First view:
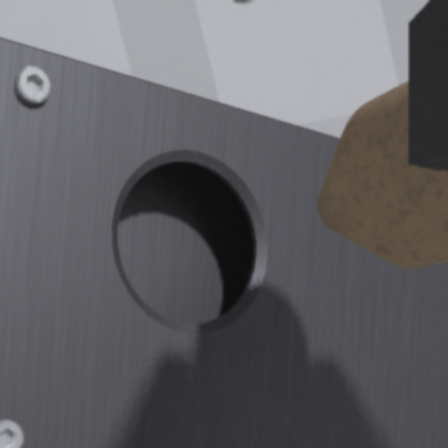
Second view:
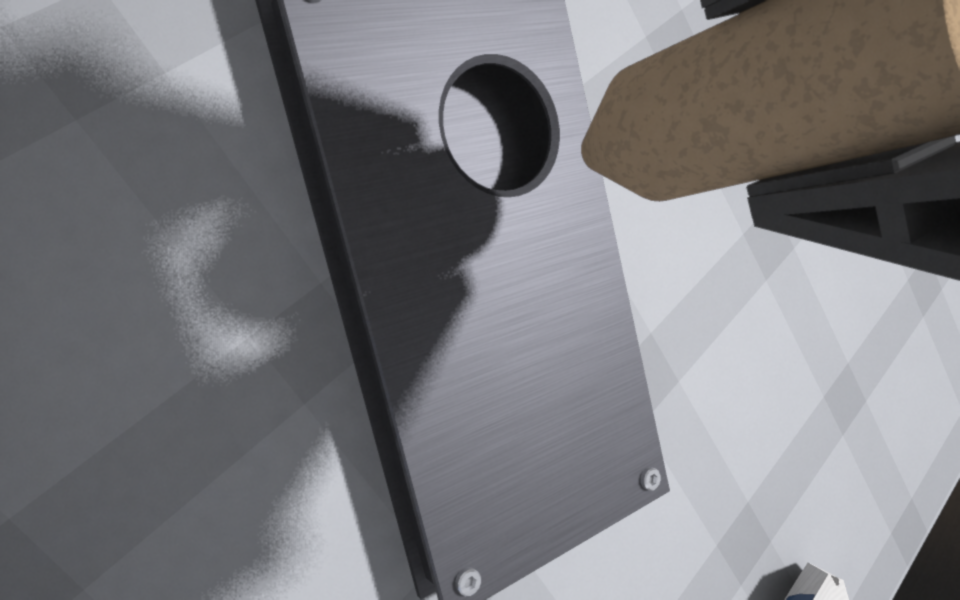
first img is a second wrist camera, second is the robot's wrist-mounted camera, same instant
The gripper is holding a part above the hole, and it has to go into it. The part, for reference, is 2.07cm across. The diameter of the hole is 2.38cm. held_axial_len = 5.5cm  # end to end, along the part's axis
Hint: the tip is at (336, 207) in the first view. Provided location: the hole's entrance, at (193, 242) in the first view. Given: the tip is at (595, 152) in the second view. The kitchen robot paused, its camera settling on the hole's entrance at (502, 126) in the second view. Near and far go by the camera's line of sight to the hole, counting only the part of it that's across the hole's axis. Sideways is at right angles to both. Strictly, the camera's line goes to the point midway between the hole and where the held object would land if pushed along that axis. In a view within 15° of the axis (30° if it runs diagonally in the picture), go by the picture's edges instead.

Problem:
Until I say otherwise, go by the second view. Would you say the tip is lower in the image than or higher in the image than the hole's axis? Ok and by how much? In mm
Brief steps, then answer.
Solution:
Tip at (595, 152), hole at (502, 126)
Gap along the axis ≈ 19.9 mm
Pushed straight in, it lands at (527, 172)
Its miss has a component of 52.4 px toward the bottom of the picture
Scale that way ≈ 5.4 px/mm
Offset = 52.4 / 5.4 = 9.7 mm
Final answer: 9.7 mm lower
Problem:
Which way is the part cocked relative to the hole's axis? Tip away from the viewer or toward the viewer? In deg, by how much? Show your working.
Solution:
Tip at (595, 152)
50 mm back along its center line: (931, 37)
If it were straight, that would be at (920, 54)
The difference has a component of 16.4 px away from the viewer
At about 5.22 px/mm, that's 16.4 / 5.22 = 3.1 mm
Its back end leans asin(3.1 / 50) = 4° that way, so its tip points toward the viewer
Final answer: 4° toward
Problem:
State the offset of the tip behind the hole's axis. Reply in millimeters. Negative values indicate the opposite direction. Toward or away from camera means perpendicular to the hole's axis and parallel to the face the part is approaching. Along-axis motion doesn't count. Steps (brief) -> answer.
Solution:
The second view: tip at (595, 152), hole at (502, 126)
The first view: tip at (336, 207), hole at (193, 242)
Let g be the gap along the axis, d the offset away from the second view's camera, and s the offset downward in the second view
s ≈ 9.7 mm
In the second view it looks 12.5 mm out along the axis: 0.57 g + 0.82 d - 0.05 s = 12.5
In the first view it looks 0.7 mm across the axis (down is positive): -0.96 d + 0.27 s = 0.7
Solving: g = 19.9 mm, d = 2.0 mm
Final answer: 2.0
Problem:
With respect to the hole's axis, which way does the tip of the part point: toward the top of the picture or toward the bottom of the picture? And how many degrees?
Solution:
1° down
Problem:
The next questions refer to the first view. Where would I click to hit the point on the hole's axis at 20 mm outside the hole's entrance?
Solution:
(278, 218)
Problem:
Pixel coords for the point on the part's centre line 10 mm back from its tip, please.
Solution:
(390, 187)
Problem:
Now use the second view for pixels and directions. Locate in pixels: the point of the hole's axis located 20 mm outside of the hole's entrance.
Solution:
(568, 97)
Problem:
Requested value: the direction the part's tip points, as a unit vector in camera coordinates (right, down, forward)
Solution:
[-0.55, 0.06, 0.84]
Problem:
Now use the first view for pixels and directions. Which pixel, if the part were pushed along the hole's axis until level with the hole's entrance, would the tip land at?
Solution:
(247, 231)
